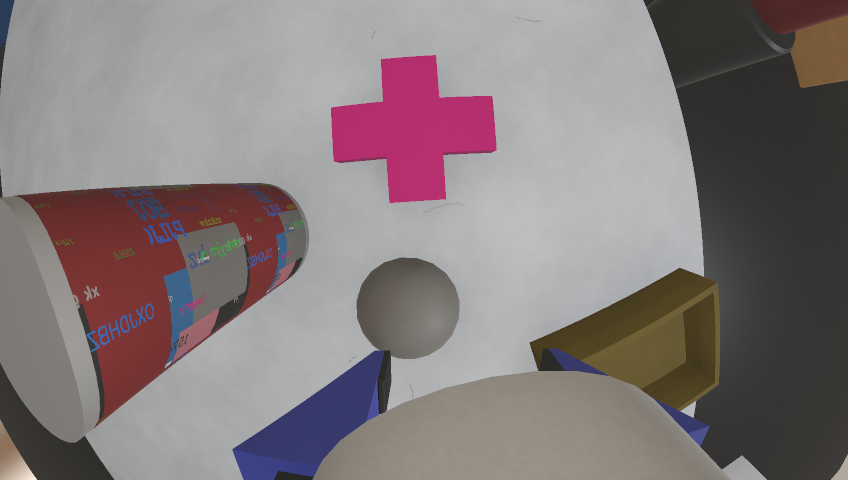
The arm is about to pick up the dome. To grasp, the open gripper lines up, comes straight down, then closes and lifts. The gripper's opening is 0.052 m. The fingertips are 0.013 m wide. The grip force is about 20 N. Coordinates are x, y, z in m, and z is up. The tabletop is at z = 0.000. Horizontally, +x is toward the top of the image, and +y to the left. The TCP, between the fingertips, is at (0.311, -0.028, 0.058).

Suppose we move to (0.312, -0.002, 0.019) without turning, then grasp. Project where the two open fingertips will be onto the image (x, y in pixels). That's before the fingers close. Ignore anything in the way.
(341, 320) and (457, 323)

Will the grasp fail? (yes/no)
yes
